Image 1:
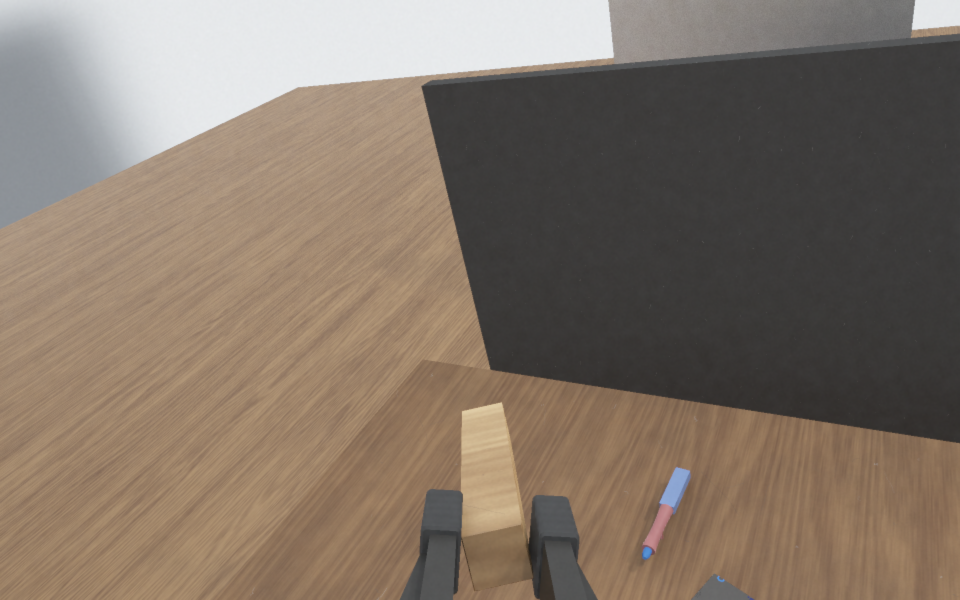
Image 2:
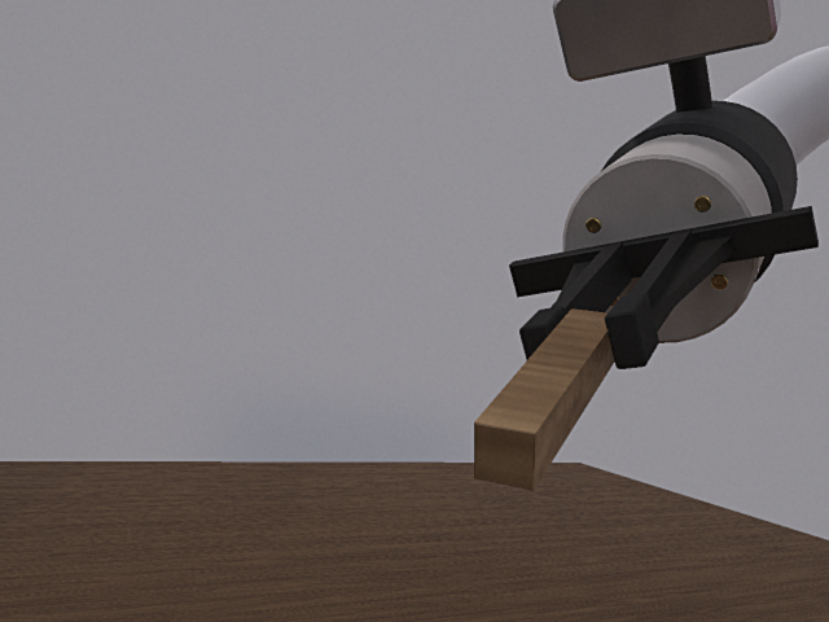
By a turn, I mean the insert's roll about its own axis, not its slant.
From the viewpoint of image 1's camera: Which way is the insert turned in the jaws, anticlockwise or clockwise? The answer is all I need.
anticlockwise
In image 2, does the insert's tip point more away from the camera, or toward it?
toward
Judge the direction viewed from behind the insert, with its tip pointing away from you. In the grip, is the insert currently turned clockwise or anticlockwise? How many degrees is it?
anticlockwise, 16.3°
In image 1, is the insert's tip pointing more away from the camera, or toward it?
away
